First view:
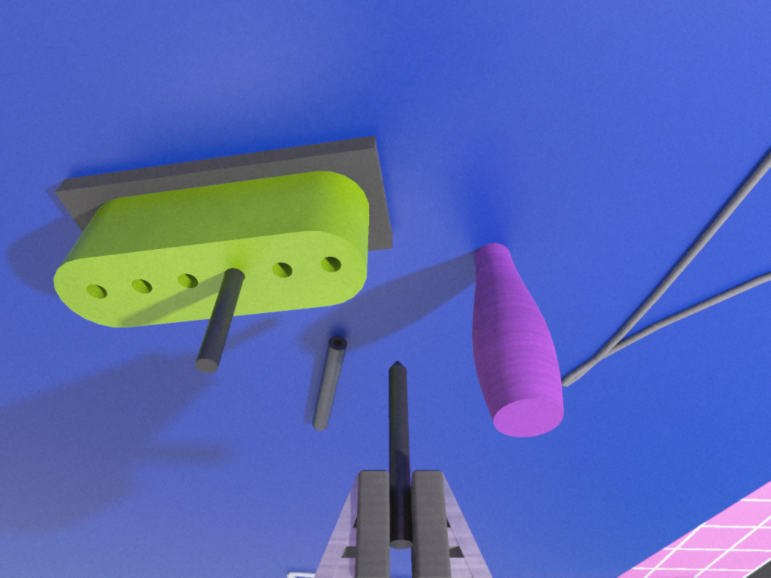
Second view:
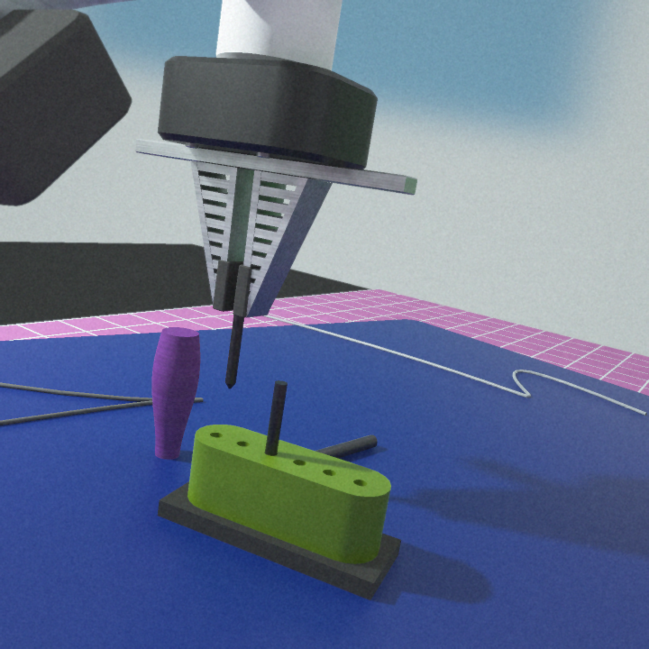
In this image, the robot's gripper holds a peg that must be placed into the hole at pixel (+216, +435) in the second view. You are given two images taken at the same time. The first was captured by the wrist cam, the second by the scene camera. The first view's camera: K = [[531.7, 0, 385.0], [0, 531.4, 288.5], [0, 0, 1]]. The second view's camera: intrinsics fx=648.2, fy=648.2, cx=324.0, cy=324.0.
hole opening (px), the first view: (331, 264)
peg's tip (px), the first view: (397, 362)
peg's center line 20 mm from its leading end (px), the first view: (398, 431)
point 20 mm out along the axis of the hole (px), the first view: (323, 327)
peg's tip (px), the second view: (229, 388)
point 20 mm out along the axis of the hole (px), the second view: (222, 385)
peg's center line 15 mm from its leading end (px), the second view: (234, 354)
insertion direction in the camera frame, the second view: [-0.15, 0.97, 0.21]
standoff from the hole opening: 9 mm
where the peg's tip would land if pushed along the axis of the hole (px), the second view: (227, 408)
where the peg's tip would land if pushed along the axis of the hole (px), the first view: (396, 336)
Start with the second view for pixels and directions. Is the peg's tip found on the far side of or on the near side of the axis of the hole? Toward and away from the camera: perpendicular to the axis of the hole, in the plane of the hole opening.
far side
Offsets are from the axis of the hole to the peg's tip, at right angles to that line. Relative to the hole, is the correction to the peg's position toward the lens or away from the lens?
Toward the lens
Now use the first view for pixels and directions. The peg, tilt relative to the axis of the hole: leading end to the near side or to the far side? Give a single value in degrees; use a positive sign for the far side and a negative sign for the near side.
0.0
